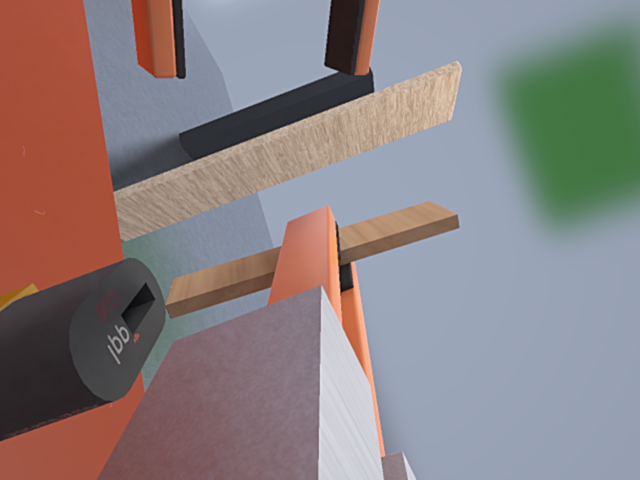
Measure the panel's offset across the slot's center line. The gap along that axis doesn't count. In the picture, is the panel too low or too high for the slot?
It's too low in the picture.

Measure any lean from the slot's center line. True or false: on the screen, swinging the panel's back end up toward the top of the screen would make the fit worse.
False

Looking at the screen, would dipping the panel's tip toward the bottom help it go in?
Yes

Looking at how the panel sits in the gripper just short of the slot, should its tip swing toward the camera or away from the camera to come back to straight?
Its tip should swing 10° away from the camera.

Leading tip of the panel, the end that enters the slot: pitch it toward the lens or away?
Away
